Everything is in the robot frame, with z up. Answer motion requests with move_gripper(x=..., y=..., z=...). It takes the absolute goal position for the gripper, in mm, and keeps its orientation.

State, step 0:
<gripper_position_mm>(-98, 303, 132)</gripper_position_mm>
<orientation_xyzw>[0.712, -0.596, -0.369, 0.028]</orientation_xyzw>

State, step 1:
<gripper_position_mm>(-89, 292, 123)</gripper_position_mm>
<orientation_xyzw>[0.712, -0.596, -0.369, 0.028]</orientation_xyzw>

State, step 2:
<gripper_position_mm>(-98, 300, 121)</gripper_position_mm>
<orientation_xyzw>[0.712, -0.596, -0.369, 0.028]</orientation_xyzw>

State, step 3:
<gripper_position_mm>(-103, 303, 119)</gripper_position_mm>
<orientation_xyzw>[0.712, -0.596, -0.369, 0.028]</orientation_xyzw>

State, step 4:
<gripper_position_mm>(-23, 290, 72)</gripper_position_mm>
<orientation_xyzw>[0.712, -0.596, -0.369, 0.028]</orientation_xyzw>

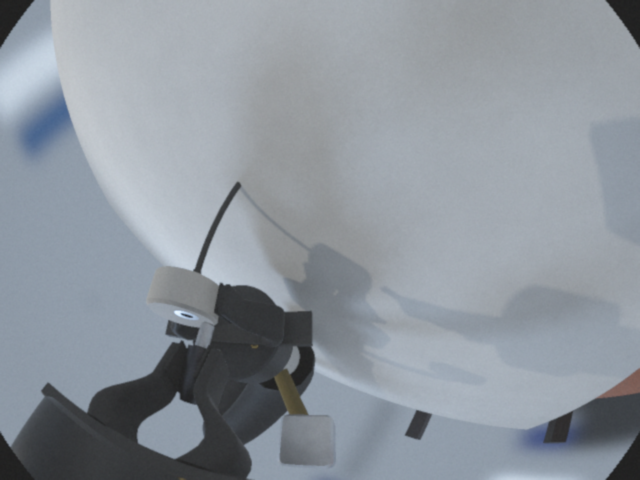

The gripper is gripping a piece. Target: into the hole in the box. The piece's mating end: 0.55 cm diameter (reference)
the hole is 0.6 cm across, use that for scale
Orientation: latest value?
[0.712, -0.596, -0.369, 0.028]
